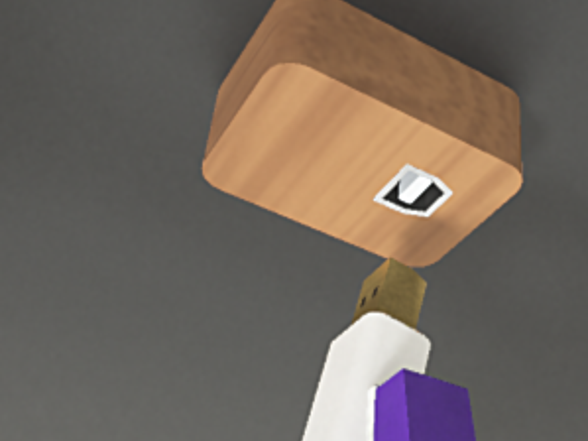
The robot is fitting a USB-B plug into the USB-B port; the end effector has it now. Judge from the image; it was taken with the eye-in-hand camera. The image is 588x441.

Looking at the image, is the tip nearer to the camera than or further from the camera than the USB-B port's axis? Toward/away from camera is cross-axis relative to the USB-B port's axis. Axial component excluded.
Further
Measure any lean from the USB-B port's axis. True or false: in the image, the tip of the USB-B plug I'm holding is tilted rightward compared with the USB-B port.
True
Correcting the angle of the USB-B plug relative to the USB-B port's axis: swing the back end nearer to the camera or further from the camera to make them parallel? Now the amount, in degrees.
3° further
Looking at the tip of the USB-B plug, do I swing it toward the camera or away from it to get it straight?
Toward
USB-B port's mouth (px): x=415, y=193
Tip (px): x=397, y=279
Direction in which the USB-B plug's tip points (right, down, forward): [0.22, -0.78, 0.58]
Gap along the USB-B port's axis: 14.2 mm
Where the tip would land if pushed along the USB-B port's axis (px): x=401, y=206
